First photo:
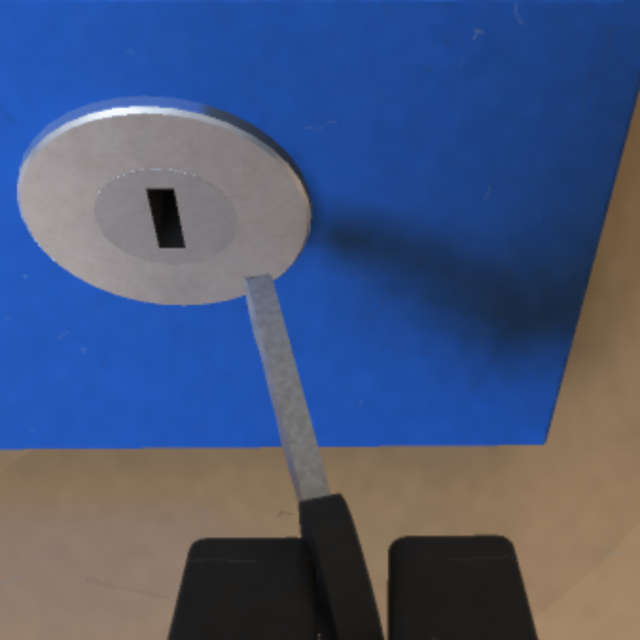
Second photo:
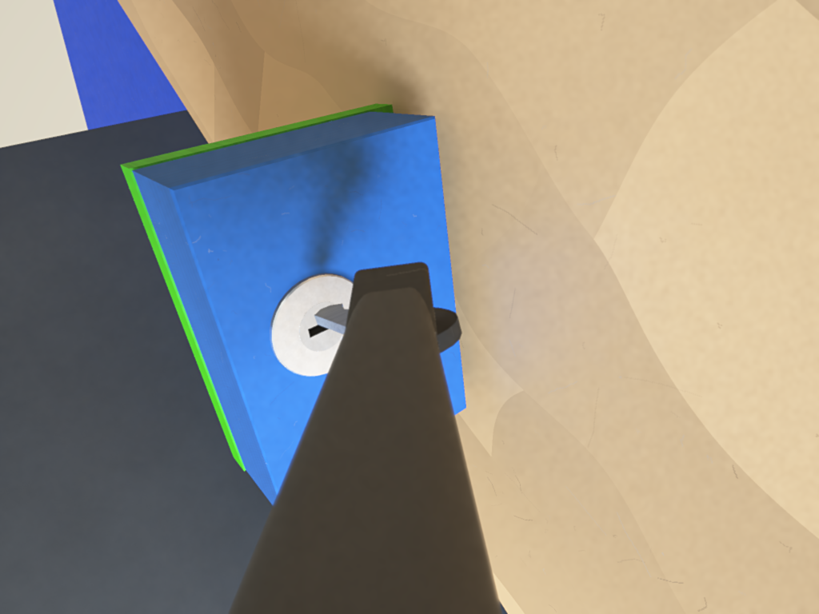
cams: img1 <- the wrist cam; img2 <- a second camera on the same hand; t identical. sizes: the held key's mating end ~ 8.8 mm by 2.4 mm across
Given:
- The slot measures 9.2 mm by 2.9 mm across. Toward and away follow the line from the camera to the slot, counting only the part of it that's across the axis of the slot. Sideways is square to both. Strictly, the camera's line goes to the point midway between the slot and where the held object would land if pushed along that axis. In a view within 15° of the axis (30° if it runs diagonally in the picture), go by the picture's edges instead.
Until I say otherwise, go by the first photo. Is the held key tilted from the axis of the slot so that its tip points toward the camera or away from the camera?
away
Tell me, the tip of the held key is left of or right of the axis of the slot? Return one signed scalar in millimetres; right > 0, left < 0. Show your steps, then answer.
Tip at (256, 285), slot at (166, 219)
Gap along the axis ≈ 10.6 mm
Pushed straight in, it lands at (258, 201)
Its miss has a component of 91.6 px right
Scale that way ≈ 9.74 px/mm
Offset = 91.6 / 9.74 = 9.4 mm
=> 9.4
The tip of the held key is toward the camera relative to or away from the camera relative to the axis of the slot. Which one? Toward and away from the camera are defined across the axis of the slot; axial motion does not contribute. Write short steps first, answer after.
The first photo: tip at (256, 285), slot at (166, 219)
The second photo: tip at (326, 311), slot at (323, 326)
Let g be the gap along the axis, d the offset away from the first photo's camera, and s the offset to the right in the first photo
s ≈ 9.4 mm
In the first photo it looks 5.3 mm out along the axis: 0.76 g + 0.64 d - 0.03 s = 5.3
In the second photo it looks -3.8 mm across the axis (down is positive): -0.71 d - 0.7 s = -3.8
Solving: g = 10.6 mm, d = -3.9 mm
=> toward
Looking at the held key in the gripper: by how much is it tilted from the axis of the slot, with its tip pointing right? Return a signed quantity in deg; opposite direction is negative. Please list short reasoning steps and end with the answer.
Tip at (256, 285)
30 mm back along its center line: (322, 538)
If it were straight, that would be at (248, 557)
The difference has a component of 71.1 px right
At about 11.27 px/mm, that's 71.1 / 11.27 = 6.3 mm
Its tail end leans asin(6.3 / 30) = 12° that way, so its tip points left
=> -12
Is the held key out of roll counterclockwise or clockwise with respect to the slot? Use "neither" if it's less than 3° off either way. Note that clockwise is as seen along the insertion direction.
neither
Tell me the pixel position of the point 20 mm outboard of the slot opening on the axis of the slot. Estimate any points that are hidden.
(155, 379)
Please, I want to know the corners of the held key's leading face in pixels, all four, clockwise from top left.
(243, 278), (267, 273), (269, 291), (245, 296)
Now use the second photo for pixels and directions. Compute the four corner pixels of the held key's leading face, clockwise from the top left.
(320, 309), (329, 305), (332, 313), (323, 317)
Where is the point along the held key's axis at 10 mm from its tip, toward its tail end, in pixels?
(342, 316)
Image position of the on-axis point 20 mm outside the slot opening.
(361, 352)
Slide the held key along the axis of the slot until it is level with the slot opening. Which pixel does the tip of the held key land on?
(307, 299)
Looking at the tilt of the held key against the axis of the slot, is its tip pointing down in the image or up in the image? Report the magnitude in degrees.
5° down
